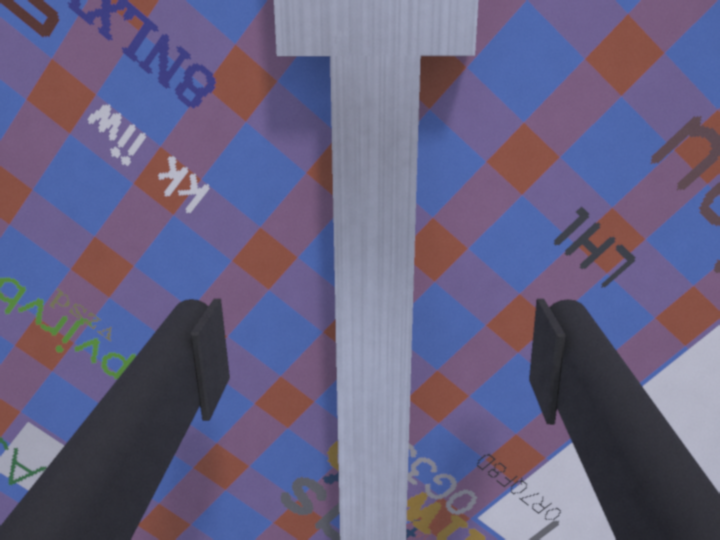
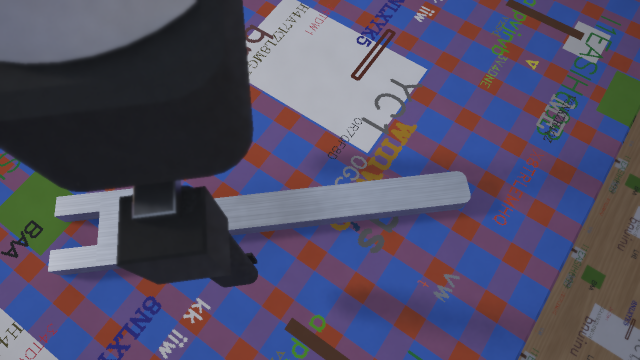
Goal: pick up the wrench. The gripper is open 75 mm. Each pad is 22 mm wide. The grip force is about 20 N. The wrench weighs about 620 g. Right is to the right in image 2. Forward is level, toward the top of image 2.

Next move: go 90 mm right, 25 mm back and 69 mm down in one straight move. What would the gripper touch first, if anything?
The table
